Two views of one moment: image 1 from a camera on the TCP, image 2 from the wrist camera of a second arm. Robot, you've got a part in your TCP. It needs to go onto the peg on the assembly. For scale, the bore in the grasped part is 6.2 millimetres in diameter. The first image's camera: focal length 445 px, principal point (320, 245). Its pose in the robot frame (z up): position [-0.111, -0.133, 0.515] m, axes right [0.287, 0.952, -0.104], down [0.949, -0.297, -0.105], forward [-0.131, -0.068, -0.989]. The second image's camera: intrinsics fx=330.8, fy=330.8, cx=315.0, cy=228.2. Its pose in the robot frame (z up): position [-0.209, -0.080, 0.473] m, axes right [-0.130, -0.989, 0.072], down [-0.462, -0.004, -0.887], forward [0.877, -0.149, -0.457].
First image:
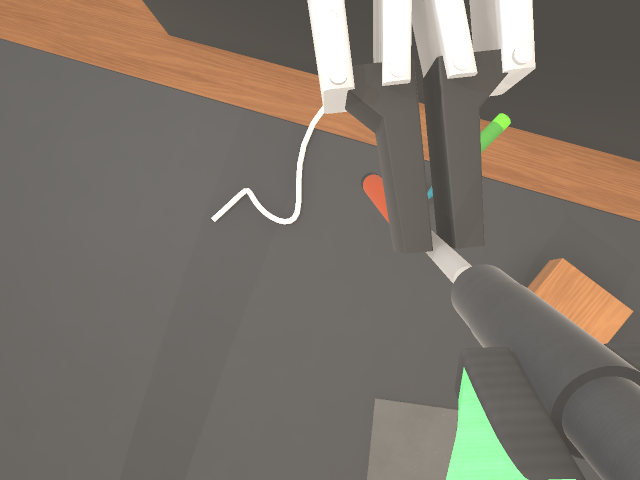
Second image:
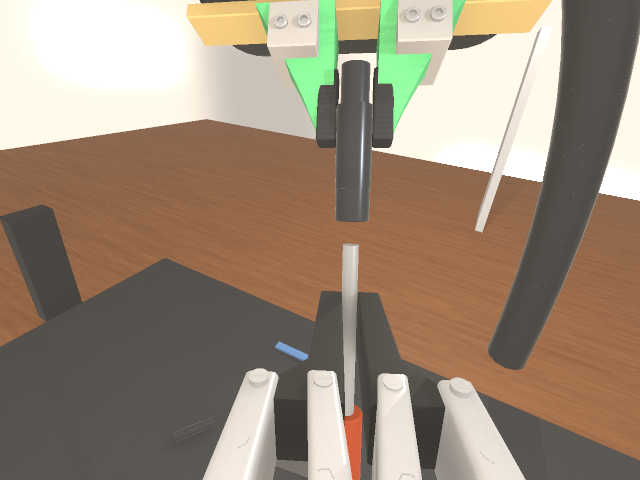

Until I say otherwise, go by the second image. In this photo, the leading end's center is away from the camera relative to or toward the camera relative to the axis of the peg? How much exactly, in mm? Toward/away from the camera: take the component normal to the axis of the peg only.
0 mm
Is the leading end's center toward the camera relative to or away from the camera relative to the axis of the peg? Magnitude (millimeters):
0 mm
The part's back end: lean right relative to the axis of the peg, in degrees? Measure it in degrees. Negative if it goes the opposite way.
0
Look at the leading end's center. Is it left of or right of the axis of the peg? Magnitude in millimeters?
0 mm
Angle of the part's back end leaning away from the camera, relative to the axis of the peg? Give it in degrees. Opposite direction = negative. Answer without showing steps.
0
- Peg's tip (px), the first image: (466, 278)
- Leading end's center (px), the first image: (480, 292)
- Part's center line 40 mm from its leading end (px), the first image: (604, 414)
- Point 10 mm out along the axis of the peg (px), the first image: (482, 295)
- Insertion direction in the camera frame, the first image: [-0.01, -0.26, 0.97]
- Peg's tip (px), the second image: (350, 244)
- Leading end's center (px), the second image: (351, 220)
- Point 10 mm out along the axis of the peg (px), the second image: (351, 217)
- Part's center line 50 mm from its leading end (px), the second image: (355, 76)
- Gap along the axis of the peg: 9 mm
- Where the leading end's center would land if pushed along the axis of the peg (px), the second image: (351, 244)
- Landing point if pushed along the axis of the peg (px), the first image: (466, 278)
